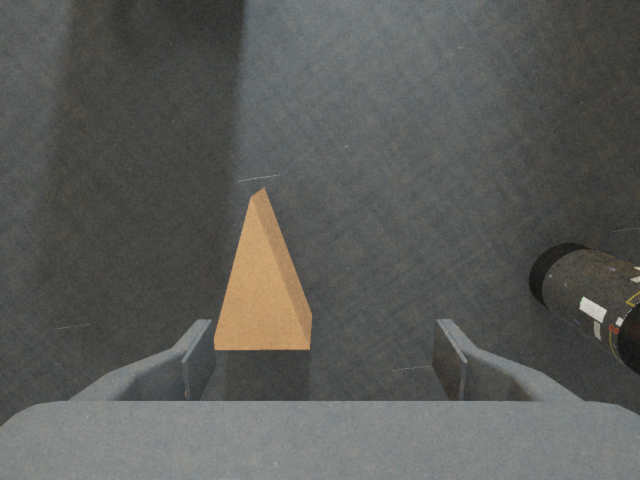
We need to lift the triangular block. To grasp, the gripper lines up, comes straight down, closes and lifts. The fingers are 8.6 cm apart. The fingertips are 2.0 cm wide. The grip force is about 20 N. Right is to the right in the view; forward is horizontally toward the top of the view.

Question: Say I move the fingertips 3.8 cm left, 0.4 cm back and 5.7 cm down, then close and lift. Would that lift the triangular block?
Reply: Yes.

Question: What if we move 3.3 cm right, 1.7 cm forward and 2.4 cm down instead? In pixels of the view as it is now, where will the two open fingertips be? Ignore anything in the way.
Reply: (300, 279) and (494, 278)

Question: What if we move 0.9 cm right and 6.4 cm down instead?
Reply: (263, 282) and (415, 282)

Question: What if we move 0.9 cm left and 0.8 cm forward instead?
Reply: (189, 323) and (412, 323)

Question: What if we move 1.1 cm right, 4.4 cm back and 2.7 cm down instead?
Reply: (259, 393) and (433, 393)

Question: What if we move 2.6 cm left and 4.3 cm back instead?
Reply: (160, 432) and (363, 432)

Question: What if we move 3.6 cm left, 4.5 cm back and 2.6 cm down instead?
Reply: (163, 396) and (337, 396)

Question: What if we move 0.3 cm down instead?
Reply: (216, 338) and (431, 338)
